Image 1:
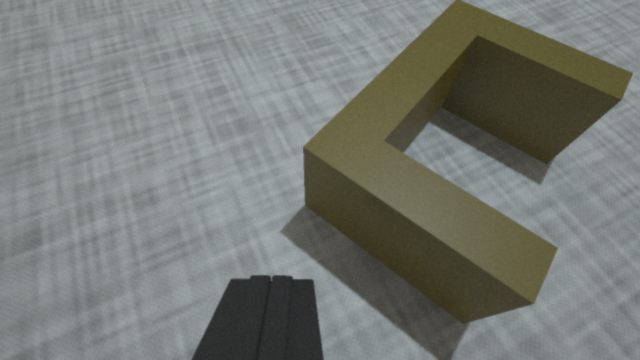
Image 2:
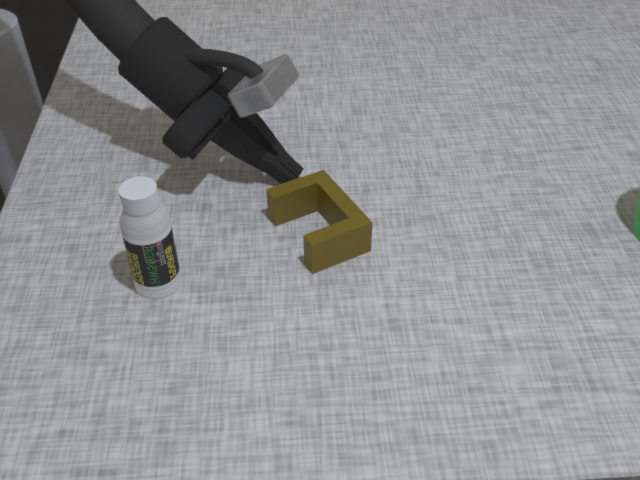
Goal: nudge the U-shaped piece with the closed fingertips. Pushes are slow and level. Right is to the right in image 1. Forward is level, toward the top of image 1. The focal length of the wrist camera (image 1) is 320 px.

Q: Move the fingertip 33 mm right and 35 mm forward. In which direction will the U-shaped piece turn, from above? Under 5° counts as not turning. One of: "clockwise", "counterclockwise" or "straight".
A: straight
